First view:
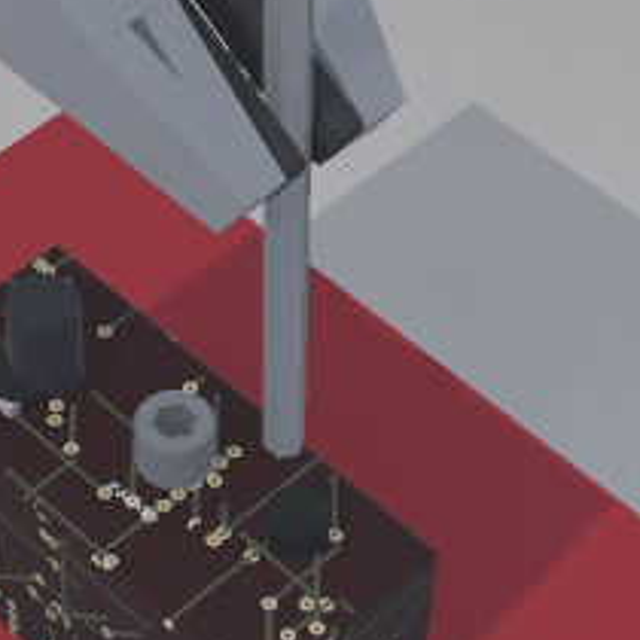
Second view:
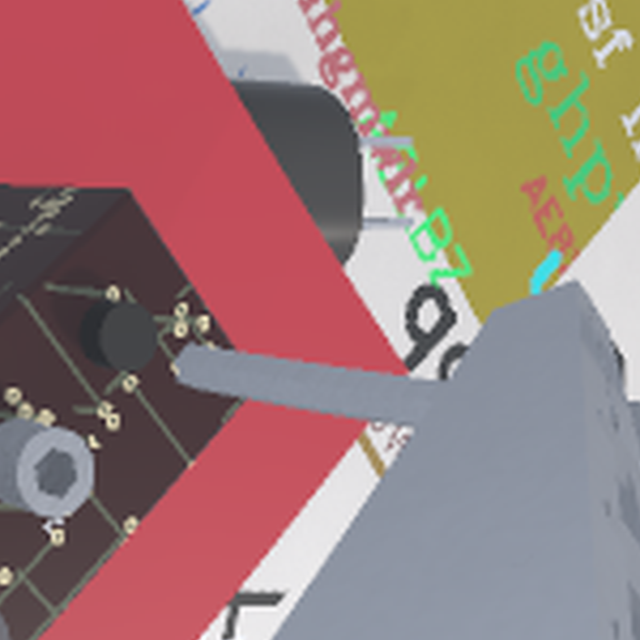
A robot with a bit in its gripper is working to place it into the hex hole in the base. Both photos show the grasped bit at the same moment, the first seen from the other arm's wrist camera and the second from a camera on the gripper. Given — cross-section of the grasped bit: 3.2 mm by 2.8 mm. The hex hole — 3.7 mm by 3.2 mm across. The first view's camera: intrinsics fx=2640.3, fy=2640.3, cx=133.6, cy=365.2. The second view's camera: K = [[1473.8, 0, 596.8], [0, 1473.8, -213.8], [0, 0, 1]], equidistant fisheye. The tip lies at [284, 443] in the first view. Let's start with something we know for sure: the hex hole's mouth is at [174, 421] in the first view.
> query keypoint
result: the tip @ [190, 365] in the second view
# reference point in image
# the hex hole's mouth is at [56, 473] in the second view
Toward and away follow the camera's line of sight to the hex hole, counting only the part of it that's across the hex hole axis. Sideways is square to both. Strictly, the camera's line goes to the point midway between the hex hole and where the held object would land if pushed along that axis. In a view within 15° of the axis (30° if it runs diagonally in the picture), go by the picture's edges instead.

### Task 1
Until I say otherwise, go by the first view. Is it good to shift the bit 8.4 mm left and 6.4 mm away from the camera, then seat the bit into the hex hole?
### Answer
Yes. It's already straight, so go ahead.

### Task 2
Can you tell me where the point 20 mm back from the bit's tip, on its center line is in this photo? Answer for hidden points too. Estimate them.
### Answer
[286, 267]

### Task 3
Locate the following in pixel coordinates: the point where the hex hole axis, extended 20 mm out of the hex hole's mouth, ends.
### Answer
[174, 249]

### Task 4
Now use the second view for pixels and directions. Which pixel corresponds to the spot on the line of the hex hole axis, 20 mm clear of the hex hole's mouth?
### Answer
[248, 525]

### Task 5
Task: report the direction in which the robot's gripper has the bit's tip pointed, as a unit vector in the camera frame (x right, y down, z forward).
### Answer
[-0.81, 0.16, 0.57]

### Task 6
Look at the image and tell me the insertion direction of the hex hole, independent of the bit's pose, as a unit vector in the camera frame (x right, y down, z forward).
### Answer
[-0.80, 0.19, 0.57]

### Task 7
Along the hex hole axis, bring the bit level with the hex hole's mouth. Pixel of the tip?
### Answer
[140, 357]

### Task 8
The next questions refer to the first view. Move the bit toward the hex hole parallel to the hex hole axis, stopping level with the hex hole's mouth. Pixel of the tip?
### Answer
[281, 489]
